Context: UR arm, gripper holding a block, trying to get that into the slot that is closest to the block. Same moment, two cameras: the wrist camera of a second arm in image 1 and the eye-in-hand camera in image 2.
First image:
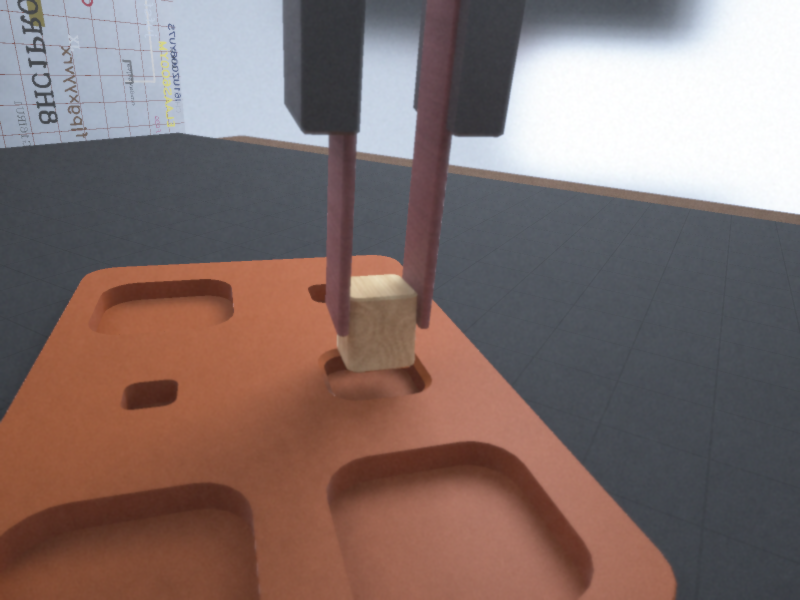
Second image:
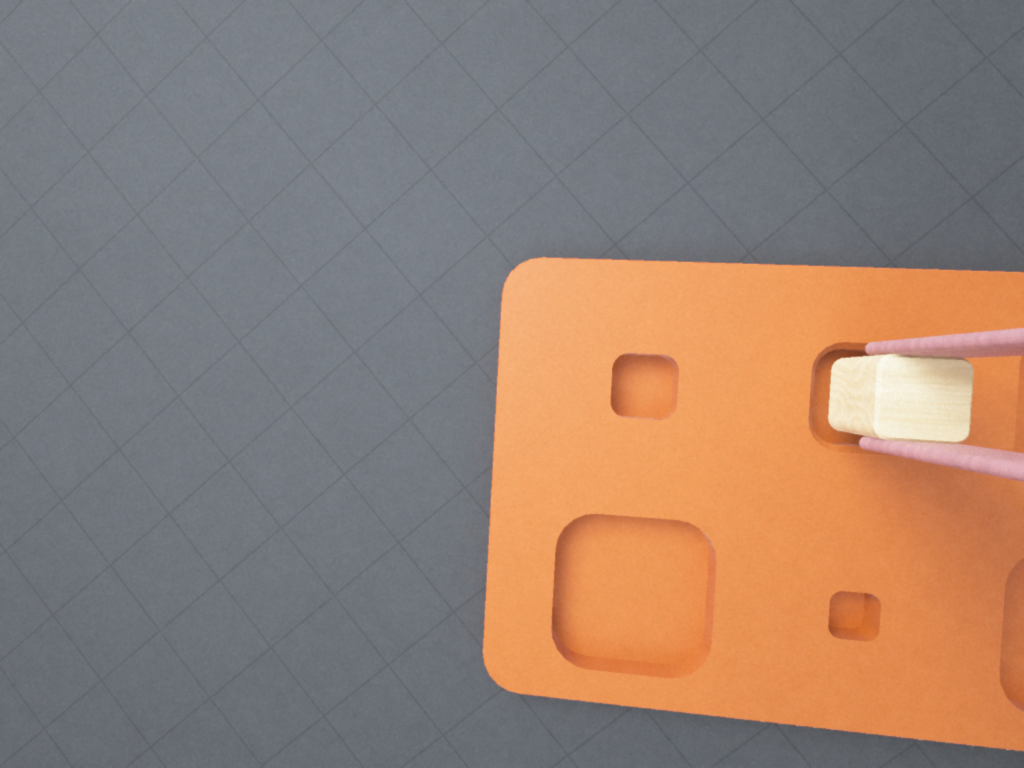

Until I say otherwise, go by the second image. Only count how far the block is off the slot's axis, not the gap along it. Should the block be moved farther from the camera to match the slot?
Yes
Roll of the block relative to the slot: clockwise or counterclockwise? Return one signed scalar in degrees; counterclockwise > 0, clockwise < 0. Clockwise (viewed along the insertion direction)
0
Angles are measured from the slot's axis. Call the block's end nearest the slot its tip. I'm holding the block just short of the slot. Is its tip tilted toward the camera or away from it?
Away from the camera.
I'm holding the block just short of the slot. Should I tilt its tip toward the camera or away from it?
Toward the camera.
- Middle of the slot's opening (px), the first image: x=373, y=369
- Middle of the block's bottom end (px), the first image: x=374, y=356
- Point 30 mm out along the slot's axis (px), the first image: x=377, y=281
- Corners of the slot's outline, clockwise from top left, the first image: x=320, y=352, x=403, y=344, x=432, y=388, x=337, y=399
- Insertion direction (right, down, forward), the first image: [-0.05, 0.92, 0.39]
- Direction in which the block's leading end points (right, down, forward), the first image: [-0.03, 0.94, 0.35]
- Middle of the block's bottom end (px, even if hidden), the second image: x=868, y=395
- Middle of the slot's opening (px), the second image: x=868, y=398
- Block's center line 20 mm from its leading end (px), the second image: x=914, y=398
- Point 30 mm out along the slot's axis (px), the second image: x=947, y=403
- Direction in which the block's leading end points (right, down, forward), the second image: [0.14, -0.01, 0.99]
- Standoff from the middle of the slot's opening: 3.5 mm
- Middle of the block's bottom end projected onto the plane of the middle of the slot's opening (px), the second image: x=860, y=395
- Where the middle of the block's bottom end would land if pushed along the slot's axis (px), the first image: x=374, y=365
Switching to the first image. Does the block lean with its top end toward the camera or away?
away
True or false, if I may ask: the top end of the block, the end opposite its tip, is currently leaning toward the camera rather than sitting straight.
False
